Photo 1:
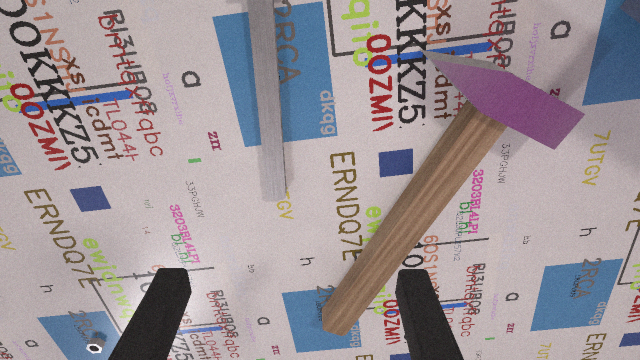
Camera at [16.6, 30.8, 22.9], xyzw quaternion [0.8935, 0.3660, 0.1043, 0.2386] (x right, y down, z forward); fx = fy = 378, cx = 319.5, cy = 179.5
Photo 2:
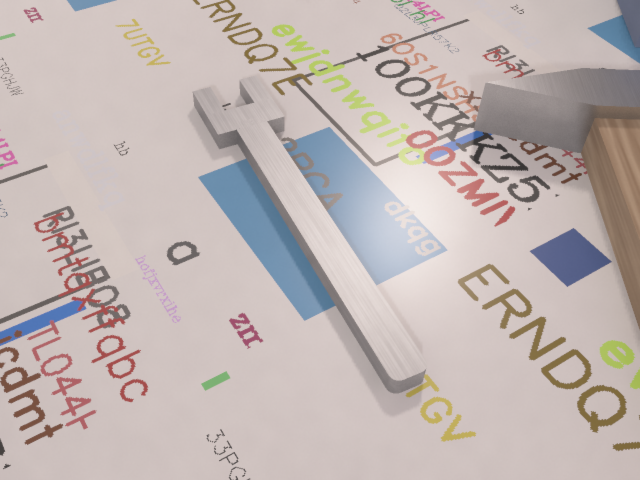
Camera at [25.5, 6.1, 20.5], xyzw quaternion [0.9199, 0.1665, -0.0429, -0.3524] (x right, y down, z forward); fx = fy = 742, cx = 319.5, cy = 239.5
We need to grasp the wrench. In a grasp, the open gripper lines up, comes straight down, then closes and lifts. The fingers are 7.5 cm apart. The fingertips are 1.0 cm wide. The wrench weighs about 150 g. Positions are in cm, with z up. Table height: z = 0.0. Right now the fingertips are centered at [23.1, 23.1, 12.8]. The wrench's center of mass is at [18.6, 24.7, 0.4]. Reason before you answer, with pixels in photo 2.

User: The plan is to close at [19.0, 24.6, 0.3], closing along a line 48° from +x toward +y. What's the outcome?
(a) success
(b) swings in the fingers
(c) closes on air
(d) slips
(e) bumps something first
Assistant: Open fingertips: [212, 239] and [387, 175]
Their height above the table: 0.3 cm
Way in: clear.
The fingers overlap it by 0.5 cm from their tips.
Width at the pads: 1.3 cm
Once gripped, the pads press on it head-on.
Weight: about 150 g
Center of mass: [294, 199], 0.5 cm horizontally from the middle of where it's gripped
The pads can hold that.
Answer: a
